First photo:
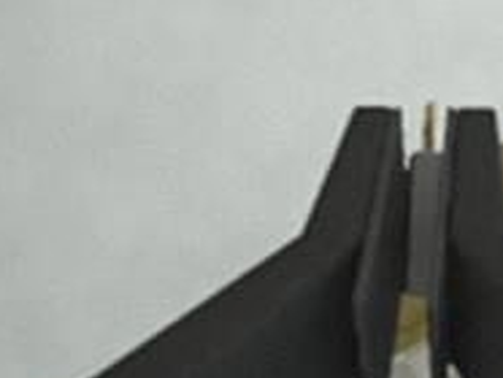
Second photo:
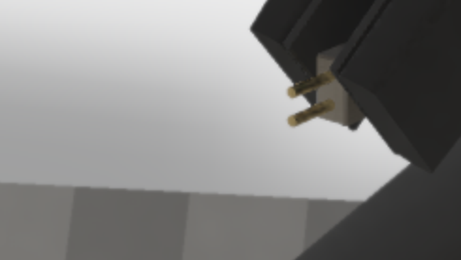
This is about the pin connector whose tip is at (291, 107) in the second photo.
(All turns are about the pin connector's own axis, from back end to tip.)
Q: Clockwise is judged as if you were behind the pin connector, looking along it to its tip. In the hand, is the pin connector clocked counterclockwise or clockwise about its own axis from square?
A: clockwise
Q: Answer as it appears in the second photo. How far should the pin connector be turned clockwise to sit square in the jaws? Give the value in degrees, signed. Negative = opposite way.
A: 12
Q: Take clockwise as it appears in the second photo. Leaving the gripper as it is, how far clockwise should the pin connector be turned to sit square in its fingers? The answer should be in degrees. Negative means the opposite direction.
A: 12
